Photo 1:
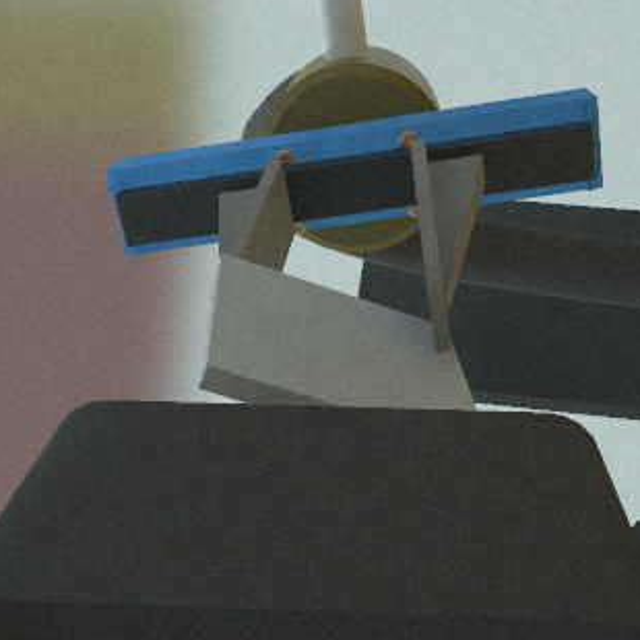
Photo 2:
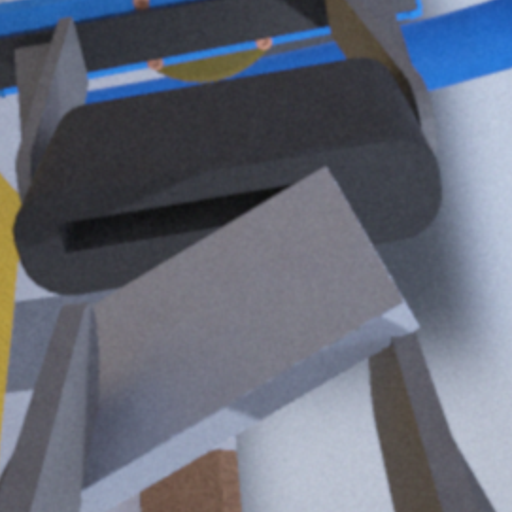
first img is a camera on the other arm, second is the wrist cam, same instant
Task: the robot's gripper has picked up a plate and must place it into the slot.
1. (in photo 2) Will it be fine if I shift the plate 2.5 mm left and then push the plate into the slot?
Not yet. Swing the plate's back end 5 deg left and 5 deg away from the camera, pivoting on its leading end. Roll it 20 deg clockwise, as seen from its back end. Then make that move, and guide it straight in.
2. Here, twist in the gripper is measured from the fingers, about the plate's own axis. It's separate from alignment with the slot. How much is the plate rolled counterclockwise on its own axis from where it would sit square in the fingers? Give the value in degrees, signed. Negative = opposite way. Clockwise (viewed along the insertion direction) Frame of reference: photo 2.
30
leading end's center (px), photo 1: (348, 421)
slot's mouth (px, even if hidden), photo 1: (364, 461)
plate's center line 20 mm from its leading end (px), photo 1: (340, 360)
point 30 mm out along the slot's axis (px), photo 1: (368, 372)
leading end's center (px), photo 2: (209, 248)
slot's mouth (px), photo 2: (196, 215)
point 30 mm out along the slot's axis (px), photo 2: (189, 313)
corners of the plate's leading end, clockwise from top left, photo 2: (82, 310), (325, 165), (338, 186), (96, 329)
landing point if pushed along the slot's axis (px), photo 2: (211, 214)
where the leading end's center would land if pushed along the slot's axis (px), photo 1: (345, 461)
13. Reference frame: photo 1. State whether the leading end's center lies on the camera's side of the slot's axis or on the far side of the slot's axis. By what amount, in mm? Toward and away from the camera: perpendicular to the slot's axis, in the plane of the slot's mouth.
0.2 mm to the far side
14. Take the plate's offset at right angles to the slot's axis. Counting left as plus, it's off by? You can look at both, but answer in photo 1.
2.5 mm
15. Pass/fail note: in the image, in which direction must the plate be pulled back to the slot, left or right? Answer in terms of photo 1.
Right
